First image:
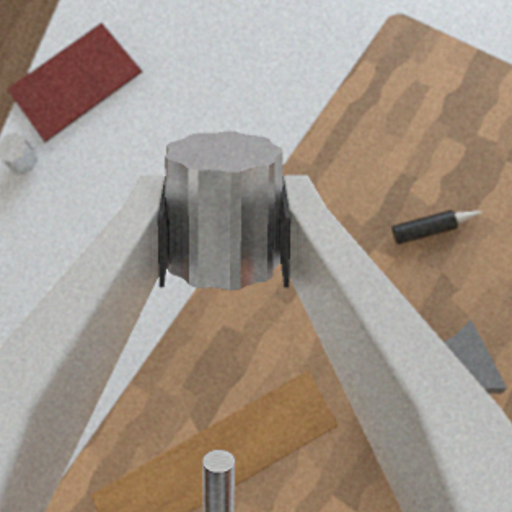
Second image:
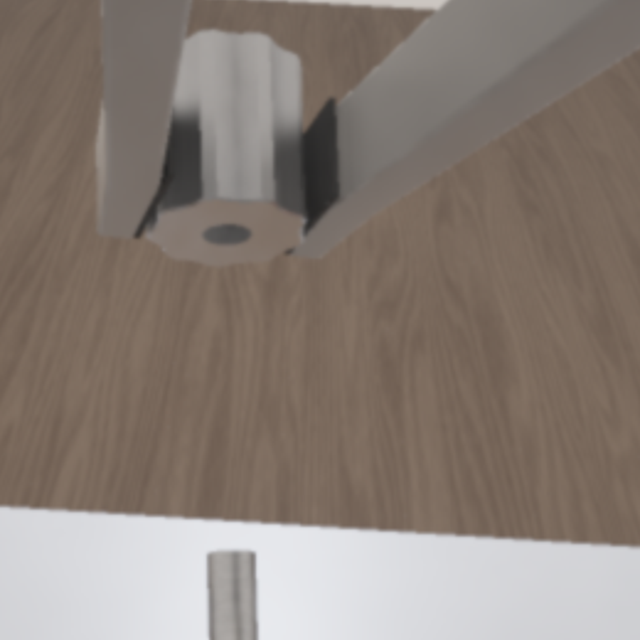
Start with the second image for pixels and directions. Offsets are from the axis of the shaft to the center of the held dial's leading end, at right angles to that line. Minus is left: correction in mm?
-0.6 mm
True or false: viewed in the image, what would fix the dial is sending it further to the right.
False
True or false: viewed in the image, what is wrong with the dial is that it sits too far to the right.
True
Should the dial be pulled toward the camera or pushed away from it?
pulled
